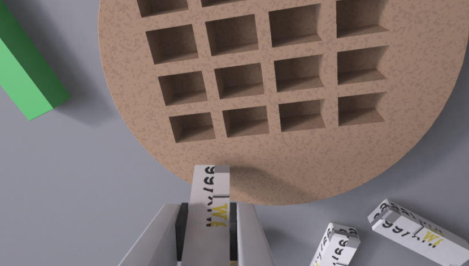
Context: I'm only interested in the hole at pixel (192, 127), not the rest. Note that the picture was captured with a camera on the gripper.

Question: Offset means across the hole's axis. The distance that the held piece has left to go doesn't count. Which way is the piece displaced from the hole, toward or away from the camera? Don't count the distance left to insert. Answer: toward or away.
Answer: away
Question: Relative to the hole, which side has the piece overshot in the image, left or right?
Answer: Right
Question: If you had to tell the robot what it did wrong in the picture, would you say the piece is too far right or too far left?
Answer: I'd say it's too far right.
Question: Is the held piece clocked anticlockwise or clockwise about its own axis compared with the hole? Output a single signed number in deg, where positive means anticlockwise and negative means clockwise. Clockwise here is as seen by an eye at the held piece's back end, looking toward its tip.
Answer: -9
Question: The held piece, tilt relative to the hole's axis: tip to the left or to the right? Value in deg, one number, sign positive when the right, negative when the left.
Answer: -7
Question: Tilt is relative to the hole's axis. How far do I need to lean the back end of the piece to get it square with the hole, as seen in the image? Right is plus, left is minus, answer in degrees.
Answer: -7°
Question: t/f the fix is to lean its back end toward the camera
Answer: true
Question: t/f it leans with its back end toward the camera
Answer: false
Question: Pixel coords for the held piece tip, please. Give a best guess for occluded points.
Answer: [212, 171]
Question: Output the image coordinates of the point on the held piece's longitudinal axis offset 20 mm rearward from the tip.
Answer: [210, 208]
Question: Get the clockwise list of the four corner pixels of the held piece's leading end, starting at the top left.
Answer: [197, 165], [227, 165], [227, 178], [198, 178]
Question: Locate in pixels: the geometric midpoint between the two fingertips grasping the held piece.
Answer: [209, 219]
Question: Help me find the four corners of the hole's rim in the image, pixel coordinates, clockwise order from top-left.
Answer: [168, 116], [210, 111], [216, 138], [175, 143]
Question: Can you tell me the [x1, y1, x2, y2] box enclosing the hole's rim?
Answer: [168, 111, 216, 143]
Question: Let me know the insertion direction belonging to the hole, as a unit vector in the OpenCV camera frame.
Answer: [0.09, -0.45, 0.89]
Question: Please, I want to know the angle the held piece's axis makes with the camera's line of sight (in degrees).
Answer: 41 deg
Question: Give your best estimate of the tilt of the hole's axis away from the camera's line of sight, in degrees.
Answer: 29 deg
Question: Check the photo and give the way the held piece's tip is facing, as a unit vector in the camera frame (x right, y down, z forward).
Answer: [0.00, -0.56, 0.83]
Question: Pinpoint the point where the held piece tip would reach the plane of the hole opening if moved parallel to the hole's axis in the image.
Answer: [214, 164]
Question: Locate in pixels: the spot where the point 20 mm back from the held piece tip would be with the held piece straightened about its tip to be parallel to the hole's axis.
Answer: [204, 203]
